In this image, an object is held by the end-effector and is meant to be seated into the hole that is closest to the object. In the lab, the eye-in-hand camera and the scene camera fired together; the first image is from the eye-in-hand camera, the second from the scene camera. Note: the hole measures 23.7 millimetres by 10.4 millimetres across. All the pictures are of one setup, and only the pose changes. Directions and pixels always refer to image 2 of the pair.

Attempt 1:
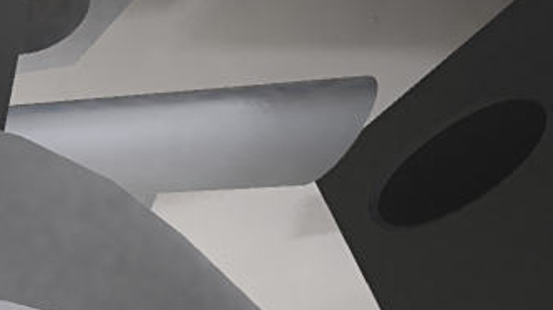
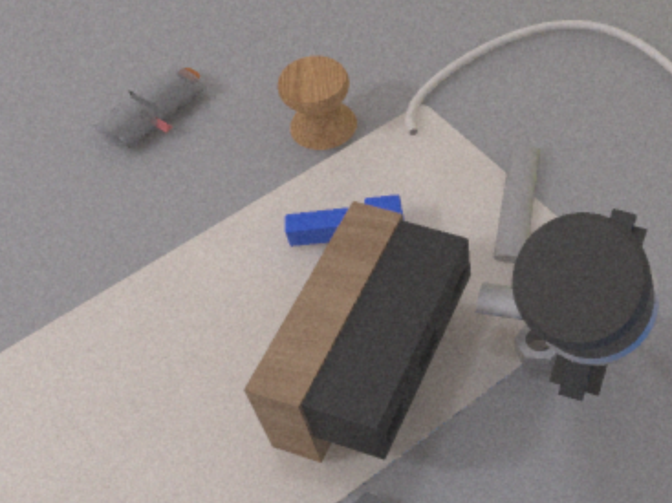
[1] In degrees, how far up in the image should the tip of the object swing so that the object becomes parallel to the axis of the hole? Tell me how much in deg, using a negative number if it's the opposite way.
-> 7.3
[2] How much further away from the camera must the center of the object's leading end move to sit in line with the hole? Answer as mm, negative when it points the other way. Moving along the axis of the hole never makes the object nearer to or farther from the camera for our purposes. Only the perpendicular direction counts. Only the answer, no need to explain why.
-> -4.1
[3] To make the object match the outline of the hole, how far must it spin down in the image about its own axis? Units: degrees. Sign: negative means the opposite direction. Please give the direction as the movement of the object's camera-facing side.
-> -3.0
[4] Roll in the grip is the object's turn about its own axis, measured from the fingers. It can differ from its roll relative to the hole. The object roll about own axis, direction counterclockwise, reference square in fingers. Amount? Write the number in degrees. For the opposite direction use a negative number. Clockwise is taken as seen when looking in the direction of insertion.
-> -26.4
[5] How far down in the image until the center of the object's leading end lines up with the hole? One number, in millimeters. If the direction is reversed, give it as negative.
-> -3.0
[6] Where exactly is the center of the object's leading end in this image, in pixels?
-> x=479, y=297
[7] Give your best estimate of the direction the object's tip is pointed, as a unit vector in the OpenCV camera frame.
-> [-0.98, -0.15, 0.12]
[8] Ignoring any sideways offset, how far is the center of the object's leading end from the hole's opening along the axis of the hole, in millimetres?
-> 12.4 mm

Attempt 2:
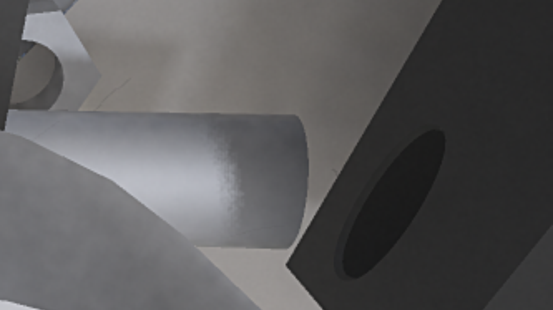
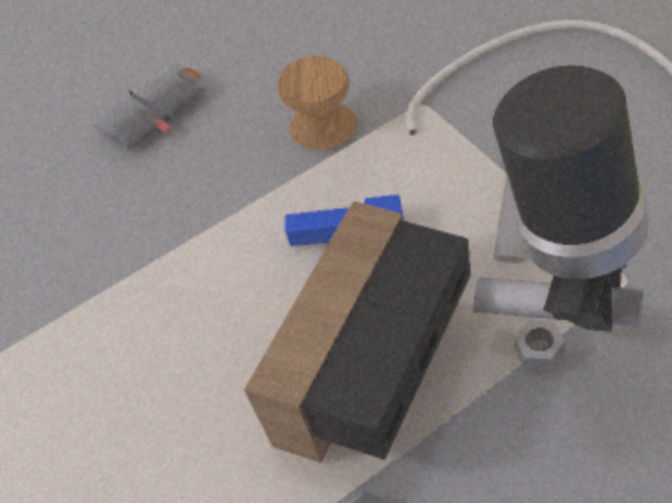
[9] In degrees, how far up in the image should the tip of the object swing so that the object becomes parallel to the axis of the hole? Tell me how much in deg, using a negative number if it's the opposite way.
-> 10.5
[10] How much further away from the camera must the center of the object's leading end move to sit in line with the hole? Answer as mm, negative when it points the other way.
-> -2.8
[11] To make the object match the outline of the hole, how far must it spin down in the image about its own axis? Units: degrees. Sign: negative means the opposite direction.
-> -26.6
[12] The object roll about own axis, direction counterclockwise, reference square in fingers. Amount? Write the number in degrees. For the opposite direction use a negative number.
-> 26.6
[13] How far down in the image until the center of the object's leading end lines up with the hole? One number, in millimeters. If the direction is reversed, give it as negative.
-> -1.9
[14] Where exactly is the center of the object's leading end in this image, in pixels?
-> x=476, y=294
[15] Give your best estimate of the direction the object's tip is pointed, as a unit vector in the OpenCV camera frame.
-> [-0.94, -0.09, 0.32]
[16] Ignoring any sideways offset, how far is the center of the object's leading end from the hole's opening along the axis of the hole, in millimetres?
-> 10.9 mm

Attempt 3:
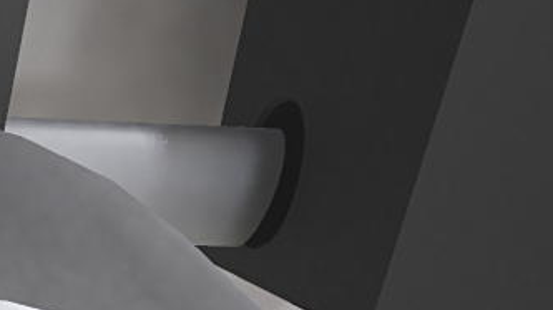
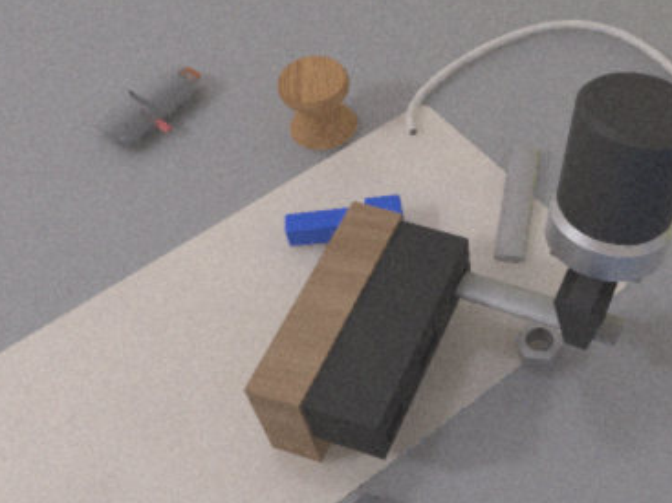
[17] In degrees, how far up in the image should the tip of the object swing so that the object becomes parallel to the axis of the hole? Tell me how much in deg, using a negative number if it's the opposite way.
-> -1.3
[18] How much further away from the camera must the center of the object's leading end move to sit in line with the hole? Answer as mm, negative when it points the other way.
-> -2.3
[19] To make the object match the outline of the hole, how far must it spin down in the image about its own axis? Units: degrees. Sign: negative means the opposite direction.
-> 7.0
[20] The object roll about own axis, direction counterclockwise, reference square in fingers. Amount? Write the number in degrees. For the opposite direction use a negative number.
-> 5.0
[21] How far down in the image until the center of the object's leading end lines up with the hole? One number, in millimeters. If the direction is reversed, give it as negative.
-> 1.7
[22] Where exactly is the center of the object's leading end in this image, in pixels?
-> x=461, y=283
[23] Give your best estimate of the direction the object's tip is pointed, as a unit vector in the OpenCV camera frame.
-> [-0.93, -0.29, 0.23]
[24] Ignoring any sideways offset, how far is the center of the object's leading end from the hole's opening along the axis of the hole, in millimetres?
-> 0.6 mm

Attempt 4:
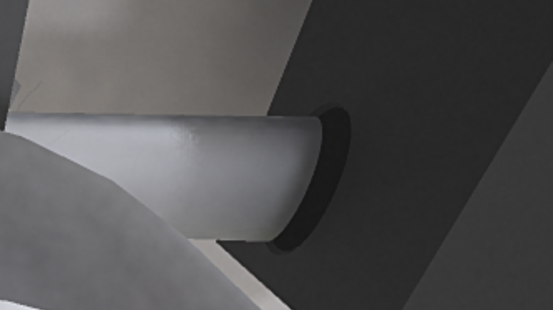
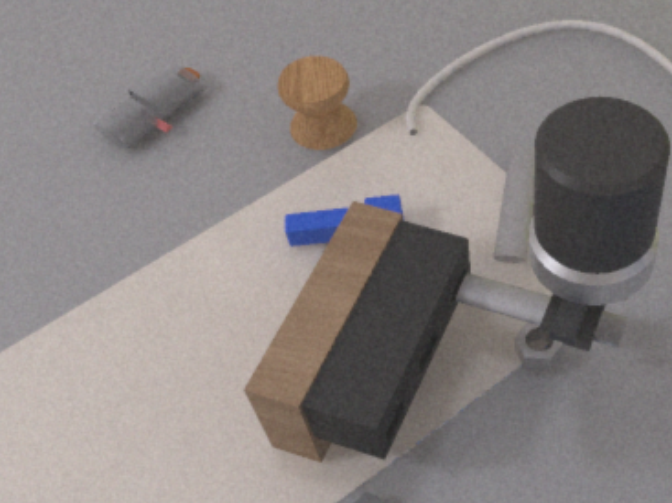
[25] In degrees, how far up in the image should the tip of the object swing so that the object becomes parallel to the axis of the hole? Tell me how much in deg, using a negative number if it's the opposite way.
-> 0.0
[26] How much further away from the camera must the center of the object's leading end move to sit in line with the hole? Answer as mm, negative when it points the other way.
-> 0.0
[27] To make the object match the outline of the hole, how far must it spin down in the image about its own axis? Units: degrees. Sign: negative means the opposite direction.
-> 0.0
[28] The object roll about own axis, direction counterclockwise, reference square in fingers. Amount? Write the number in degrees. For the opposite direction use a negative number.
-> 0.0
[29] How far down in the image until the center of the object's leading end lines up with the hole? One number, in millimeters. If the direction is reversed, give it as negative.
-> 0.0
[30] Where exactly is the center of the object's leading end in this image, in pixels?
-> x=462, y=287
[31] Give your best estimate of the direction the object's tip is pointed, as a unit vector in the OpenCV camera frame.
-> [-0.94, -0.27, 0.20]
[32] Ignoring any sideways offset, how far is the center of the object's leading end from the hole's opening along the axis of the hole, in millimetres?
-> 2.1 mm

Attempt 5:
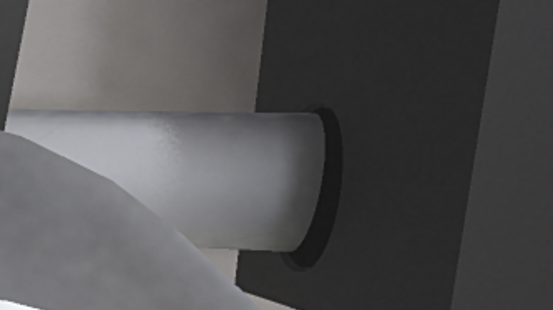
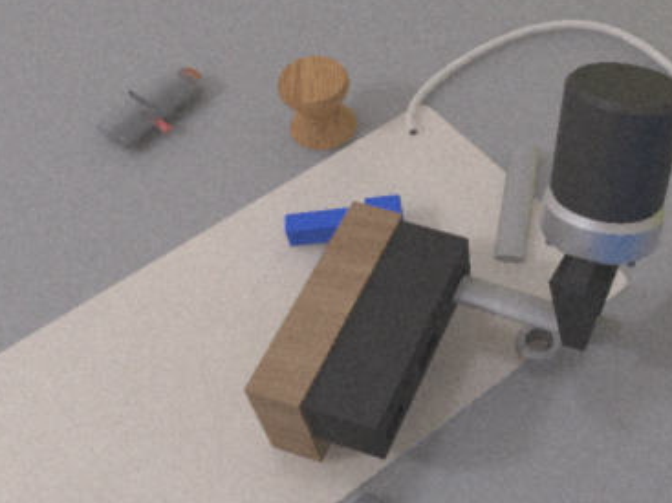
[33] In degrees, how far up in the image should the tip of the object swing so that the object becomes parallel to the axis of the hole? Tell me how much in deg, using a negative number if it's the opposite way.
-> -1.3
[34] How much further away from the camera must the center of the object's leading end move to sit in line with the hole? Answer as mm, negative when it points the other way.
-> -0.2
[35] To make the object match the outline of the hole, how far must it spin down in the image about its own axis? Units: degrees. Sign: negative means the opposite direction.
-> 4.4
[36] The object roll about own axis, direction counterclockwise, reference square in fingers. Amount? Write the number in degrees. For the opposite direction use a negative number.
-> 17.2
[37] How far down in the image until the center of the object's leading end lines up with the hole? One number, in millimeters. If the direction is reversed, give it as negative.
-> -0.9
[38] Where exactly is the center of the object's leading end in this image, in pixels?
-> x=459, y=287
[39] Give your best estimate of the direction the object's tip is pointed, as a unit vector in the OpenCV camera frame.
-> [-0.94, -0.29, 0.17]
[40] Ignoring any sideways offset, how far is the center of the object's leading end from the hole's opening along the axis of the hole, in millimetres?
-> 0.3 mm

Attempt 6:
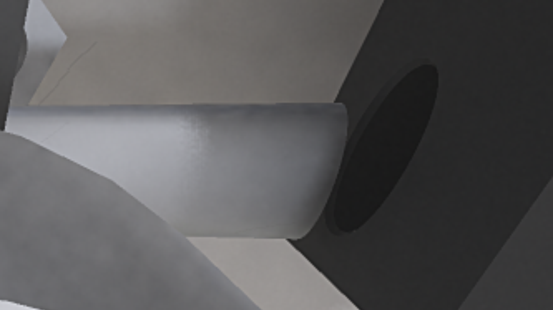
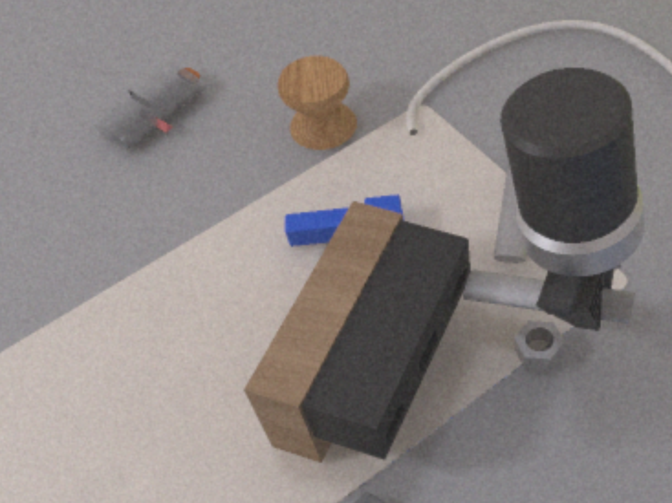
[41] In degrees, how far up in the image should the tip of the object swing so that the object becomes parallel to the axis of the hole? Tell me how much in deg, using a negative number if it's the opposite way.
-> 7.2
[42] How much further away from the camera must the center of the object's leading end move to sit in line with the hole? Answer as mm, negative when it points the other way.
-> -5.4
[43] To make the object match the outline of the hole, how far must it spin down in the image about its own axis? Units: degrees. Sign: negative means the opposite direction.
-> -2.5
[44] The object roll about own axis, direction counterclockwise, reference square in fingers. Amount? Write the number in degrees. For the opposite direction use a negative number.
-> 3.3
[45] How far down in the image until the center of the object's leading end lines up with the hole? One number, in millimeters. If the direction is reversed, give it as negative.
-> 2.4
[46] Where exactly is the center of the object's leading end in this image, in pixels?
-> x=467, y=284
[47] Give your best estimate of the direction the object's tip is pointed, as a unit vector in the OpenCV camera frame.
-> [-0.96, -0.15, 0.22]
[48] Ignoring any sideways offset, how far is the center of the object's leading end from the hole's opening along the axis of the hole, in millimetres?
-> 3.4 mm
